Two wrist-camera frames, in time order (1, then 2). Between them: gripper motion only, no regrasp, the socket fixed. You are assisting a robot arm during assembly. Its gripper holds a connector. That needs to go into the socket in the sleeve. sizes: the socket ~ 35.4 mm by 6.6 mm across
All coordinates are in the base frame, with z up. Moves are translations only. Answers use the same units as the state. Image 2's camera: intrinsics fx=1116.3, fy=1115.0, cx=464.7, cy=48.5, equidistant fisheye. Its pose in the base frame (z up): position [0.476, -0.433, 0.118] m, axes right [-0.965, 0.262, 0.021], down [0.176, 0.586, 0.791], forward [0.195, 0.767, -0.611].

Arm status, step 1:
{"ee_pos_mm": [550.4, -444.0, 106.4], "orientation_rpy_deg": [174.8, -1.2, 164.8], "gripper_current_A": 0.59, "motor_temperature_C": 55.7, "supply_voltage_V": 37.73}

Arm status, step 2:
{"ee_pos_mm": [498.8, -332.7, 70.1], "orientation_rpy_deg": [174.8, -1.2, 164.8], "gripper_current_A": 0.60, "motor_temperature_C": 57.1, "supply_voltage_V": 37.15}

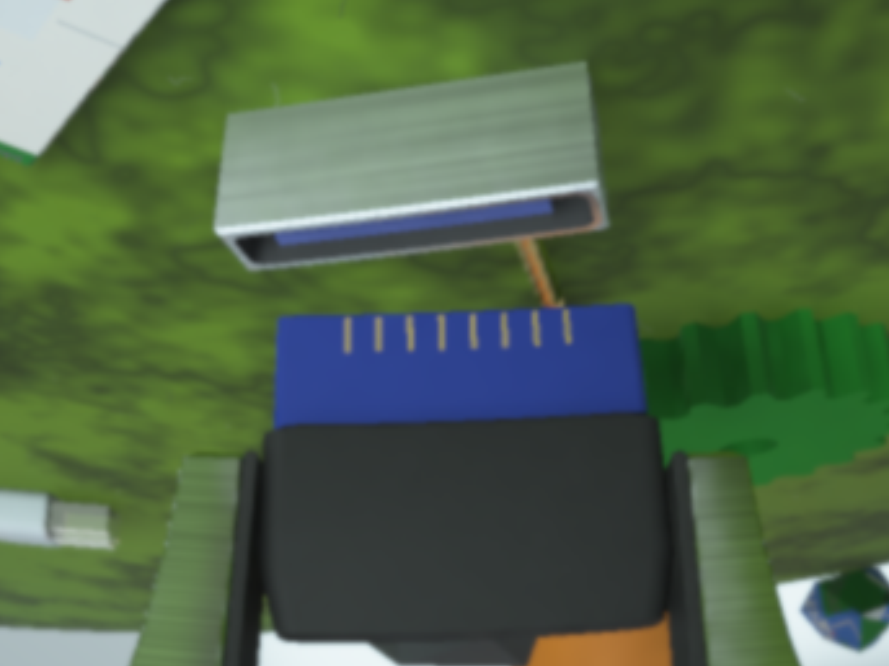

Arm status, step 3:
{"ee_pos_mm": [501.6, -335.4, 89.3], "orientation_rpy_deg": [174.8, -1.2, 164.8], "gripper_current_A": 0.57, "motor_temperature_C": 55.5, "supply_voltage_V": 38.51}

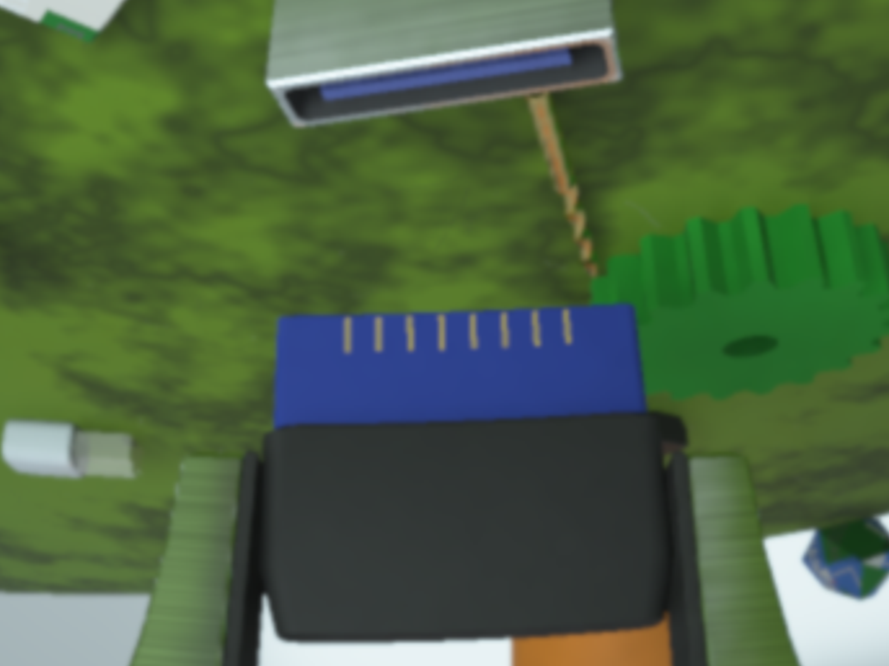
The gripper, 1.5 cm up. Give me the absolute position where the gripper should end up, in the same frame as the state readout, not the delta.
[501.6, -335.4, 104.3]

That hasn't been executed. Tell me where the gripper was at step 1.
[550.4, -444.0, 106.4]
